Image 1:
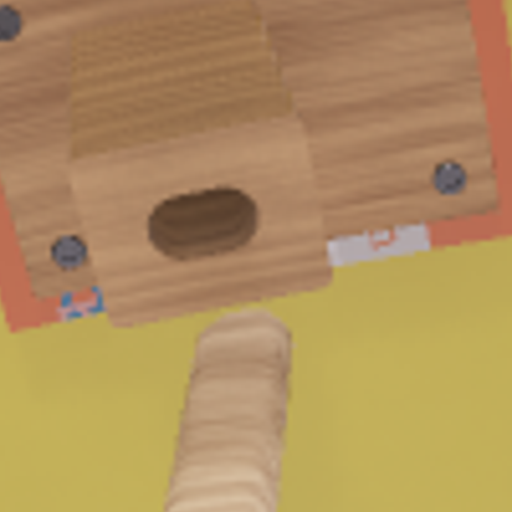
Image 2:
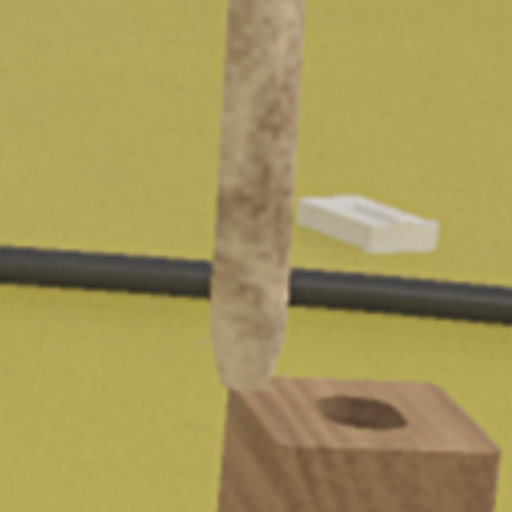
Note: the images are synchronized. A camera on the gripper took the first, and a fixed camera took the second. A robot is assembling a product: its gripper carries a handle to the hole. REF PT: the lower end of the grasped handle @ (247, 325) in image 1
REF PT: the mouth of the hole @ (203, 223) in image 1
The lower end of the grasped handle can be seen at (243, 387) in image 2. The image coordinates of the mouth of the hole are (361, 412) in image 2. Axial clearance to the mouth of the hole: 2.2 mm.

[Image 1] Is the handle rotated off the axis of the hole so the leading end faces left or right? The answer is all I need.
Right

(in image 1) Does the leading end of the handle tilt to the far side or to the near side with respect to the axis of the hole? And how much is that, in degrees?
0°

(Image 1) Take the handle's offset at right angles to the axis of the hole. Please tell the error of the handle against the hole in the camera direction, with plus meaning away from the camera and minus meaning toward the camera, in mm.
+9.8 mm

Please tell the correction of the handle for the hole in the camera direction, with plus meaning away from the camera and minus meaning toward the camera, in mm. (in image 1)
-9.8 mm
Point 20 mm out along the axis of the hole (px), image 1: (219, 311)
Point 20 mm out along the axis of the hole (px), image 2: (387, 157)
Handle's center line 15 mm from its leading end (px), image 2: (255, 189)
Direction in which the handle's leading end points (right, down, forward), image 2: [-0.05, 0.99, 0.15]
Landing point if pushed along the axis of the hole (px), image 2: (240, 414)
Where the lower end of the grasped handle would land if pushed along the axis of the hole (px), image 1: (245, 315)

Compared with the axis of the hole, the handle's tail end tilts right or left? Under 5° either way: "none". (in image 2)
none

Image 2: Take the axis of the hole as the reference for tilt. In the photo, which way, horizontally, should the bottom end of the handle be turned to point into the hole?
Left
